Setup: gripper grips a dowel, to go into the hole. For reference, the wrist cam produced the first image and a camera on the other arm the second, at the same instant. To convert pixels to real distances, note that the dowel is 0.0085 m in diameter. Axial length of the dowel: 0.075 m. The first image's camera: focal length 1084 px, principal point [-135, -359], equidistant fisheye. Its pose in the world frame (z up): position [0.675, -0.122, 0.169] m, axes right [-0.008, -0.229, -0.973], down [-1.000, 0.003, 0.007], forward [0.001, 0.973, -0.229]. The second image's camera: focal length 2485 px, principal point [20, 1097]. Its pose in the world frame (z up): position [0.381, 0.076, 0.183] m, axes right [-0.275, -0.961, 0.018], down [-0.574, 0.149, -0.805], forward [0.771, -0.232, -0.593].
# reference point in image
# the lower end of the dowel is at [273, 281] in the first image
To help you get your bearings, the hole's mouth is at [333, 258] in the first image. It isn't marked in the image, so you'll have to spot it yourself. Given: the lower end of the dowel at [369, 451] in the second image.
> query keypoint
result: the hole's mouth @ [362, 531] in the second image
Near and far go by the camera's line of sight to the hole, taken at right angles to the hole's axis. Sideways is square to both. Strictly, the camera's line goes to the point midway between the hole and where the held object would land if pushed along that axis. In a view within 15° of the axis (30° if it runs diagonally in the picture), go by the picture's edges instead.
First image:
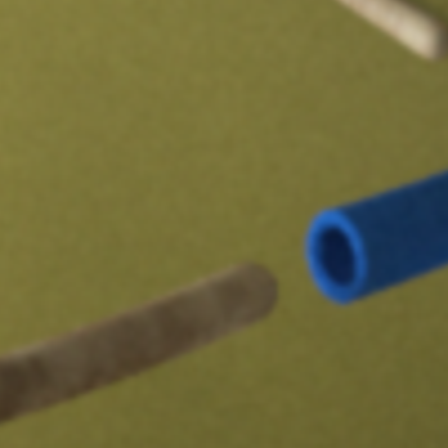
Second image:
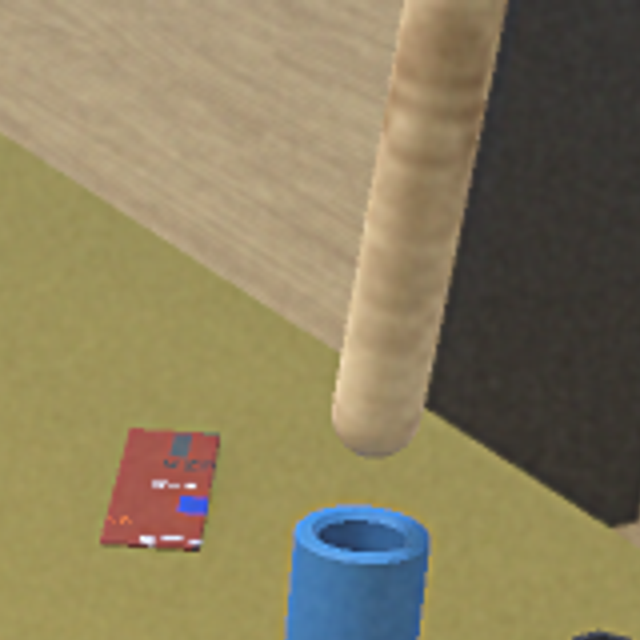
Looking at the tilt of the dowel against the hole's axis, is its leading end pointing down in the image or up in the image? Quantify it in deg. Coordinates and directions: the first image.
up, 8°

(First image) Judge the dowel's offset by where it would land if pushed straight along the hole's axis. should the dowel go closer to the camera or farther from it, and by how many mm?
closer to the camera, 1.6 mm

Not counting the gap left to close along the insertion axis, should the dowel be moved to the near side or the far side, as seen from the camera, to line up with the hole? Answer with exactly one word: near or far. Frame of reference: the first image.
near

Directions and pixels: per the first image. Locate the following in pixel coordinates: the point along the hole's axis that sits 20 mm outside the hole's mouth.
[204, 297]

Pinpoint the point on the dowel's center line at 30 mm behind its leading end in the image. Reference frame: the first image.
[61, 368]

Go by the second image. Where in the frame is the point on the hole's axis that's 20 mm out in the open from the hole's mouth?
[384, 332]

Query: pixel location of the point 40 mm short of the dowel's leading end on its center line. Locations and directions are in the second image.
[449, 35]

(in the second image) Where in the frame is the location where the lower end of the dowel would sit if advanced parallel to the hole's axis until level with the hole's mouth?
[360, 538]

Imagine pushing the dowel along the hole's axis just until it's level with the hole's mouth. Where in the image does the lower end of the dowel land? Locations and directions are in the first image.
[328, 264]

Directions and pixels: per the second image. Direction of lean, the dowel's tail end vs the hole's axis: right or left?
right

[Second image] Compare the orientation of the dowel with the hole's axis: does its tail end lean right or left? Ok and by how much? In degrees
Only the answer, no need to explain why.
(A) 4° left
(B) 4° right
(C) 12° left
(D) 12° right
B
